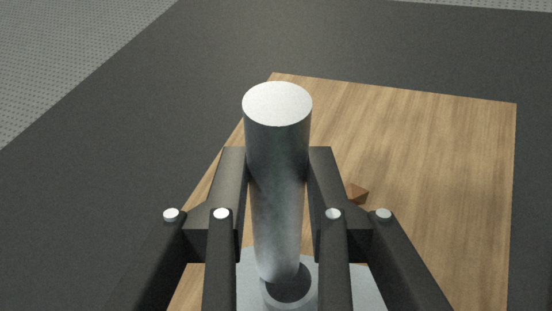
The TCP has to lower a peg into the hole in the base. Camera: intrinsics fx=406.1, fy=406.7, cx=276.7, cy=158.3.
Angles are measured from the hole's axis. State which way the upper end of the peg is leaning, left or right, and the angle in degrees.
Right, 8 degrees

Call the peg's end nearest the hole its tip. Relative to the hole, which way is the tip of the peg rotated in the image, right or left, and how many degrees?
Left, 8 degrees

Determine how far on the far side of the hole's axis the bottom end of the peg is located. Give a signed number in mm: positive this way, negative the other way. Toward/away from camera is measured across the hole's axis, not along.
10.4

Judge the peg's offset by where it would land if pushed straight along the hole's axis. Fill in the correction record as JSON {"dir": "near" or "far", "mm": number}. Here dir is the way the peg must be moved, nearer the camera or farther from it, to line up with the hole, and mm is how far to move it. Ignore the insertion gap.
{"dir": "near", "mm": 10.4}

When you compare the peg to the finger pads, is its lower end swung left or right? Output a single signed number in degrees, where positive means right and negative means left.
0

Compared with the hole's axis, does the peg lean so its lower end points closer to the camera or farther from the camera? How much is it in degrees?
farther, 2°

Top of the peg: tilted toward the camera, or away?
Toward

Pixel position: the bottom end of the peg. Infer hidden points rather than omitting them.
(277, 263)

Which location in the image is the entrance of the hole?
(288, 280)

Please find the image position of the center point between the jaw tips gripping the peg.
(277, 161)

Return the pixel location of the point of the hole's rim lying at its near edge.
(294, 302)

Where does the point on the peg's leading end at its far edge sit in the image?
(272, 244)

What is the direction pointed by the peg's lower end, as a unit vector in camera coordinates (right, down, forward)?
[0.00, 0.68, 0.74]

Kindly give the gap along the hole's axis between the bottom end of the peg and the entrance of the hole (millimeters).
1.8 mm

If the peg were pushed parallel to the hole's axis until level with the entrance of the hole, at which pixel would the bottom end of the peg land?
(277, 264)

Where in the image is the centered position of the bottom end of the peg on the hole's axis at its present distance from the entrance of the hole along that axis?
(287, 278)
